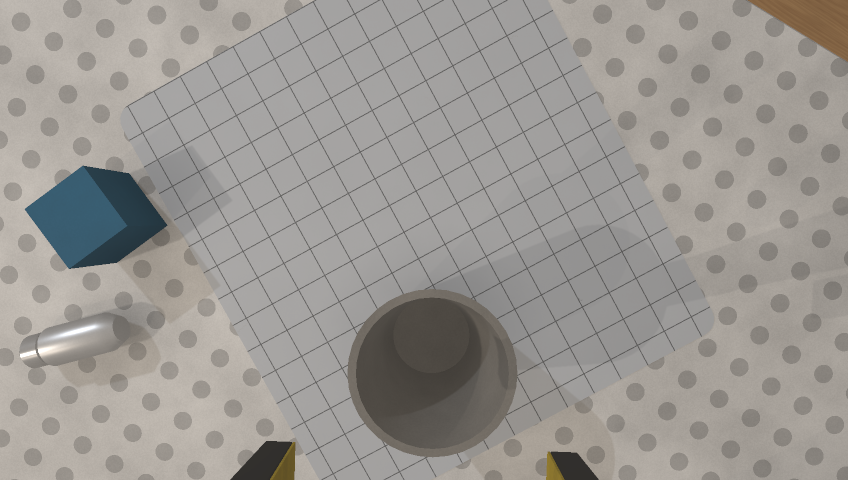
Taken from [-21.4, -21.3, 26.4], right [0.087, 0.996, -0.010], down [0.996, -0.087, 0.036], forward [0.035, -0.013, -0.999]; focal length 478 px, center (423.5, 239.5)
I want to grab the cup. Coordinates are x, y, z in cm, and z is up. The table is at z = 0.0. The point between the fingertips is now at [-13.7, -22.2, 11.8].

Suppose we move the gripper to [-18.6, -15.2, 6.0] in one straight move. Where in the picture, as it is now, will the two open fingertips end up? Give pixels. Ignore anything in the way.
[484, 274] and [667, 280]

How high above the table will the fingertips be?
6.0 cm

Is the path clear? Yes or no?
No

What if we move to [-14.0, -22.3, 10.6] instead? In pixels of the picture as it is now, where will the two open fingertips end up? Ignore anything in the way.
[300, 442] and [531, 451]
